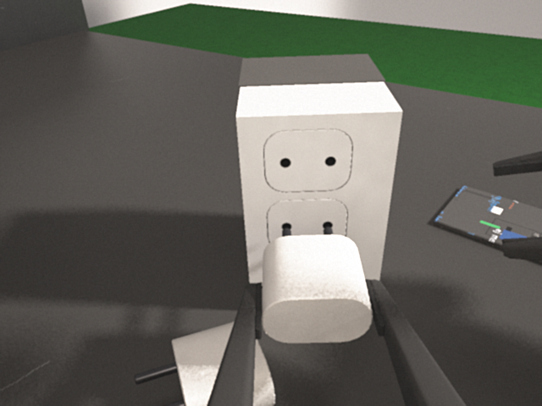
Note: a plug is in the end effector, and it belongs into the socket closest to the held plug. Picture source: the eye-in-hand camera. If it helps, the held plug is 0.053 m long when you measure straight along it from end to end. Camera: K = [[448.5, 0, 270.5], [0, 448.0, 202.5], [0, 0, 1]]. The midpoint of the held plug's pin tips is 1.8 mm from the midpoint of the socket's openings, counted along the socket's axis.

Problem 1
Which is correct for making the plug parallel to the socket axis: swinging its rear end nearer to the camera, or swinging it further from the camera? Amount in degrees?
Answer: 1.6° nearer

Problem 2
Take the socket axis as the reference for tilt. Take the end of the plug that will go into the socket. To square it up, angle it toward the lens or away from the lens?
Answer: Away from the lens

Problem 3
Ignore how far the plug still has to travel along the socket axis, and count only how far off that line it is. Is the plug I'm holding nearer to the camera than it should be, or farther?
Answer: It's farther than it should be.

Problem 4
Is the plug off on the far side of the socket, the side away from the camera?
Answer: Yes

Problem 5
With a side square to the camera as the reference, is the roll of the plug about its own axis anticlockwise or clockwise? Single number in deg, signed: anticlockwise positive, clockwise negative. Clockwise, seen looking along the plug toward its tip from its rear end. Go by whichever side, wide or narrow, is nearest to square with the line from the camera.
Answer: -5.6
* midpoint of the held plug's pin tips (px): (307, 230)
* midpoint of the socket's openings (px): (307, 226)
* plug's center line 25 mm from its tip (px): (311, 268)
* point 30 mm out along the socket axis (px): (312, 270)
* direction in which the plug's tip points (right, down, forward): [0.00, -0.58, 0.82]
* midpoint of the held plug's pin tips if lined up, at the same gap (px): (307, 228)
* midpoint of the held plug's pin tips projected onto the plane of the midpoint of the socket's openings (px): (306, 228)
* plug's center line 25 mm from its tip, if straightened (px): (311, 266)
